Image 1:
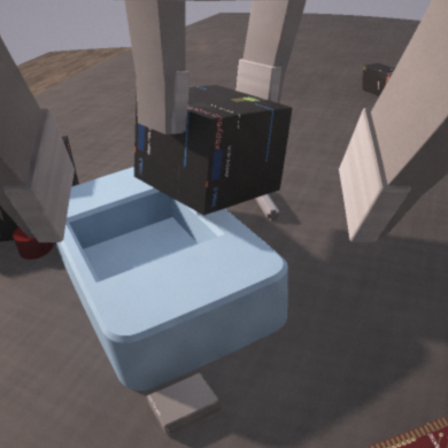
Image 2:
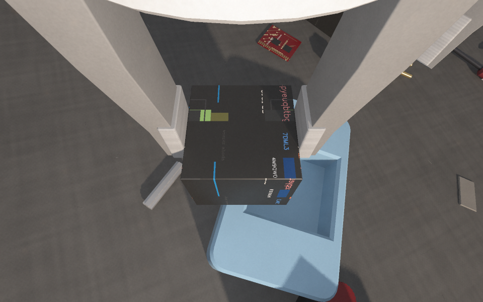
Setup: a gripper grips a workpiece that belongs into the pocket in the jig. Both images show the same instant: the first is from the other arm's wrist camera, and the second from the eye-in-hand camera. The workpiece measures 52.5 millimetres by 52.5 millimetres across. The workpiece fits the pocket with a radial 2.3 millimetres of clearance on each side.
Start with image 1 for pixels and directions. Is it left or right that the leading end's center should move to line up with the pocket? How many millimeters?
left, 37 mm

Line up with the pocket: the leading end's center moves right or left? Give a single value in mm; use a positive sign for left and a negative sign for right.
37

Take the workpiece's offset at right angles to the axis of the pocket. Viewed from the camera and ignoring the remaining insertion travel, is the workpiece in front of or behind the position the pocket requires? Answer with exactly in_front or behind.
behind

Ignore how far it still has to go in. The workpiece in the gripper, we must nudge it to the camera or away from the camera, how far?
To the camera, 17 mm.

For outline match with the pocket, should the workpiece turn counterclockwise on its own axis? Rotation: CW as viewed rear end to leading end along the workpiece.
no

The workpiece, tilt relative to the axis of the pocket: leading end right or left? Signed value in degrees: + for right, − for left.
-11

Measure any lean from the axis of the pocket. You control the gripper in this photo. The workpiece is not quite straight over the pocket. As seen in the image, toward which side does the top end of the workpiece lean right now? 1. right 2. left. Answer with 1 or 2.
1

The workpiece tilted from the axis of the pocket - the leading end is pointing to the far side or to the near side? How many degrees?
near side, 4°

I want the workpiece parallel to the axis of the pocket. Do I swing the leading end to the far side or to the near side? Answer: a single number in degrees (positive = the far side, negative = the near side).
4
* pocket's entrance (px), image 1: x=137, y=225
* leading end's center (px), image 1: x=206, y=183
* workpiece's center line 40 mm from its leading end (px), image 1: x=213, y=106
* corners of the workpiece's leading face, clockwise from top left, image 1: x=133, y=177, x=209, y=159, x=280, y=190, x=203, y=216
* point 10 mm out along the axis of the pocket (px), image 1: x=133, y=208
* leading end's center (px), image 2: x=241, y=163
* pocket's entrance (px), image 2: x=296, y=182
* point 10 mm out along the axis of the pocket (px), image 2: x=302, y=177
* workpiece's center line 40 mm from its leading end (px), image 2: x=241, y=131
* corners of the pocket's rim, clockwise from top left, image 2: x=266, y=133, x=338, y=158, x=331, y=237, x=246, y=210
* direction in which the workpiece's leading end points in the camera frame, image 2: [0.00, 0.45, 0.89]
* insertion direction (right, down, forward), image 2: [-0.19, 0.40, 0.90]
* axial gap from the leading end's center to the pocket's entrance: 8 mm
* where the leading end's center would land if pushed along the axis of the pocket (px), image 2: x=239, y=168
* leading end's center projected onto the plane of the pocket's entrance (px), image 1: x=208, y=197

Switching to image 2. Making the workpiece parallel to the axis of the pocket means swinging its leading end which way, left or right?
left

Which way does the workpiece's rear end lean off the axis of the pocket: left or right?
left

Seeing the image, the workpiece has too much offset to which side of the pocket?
The left

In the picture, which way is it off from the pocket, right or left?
left
